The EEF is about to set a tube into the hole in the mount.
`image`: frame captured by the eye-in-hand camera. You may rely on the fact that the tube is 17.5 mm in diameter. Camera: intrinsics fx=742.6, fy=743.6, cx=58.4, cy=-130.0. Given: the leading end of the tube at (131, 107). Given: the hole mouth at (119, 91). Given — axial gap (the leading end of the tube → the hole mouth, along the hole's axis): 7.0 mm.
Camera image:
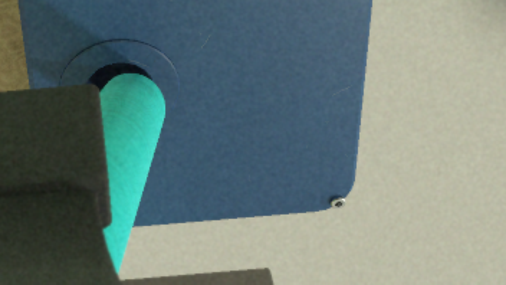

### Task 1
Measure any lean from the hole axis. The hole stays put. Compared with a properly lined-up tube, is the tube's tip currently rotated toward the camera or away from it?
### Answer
The tip is rotated 31° away from the camera.
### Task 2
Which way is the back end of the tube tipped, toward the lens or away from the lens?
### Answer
Toward the lens
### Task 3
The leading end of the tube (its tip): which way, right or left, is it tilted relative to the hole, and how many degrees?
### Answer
Right, 8°
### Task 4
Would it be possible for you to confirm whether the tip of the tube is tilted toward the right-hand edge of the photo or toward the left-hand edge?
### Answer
It is tilted toward the right-hand edge.
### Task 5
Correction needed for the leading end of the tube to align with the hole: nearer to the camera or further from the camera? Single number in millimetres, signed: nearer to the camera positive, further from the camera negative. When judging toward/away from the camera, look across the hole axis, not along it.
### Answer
0
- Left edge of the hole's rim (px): (86, 95)
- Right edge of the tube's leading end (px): (164, 103)
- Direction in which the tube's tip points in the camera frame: [0.20, 0.10, 0.97]
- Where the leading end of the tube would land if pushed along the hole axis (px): (128, 89)
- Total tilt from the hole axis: 32 degrees
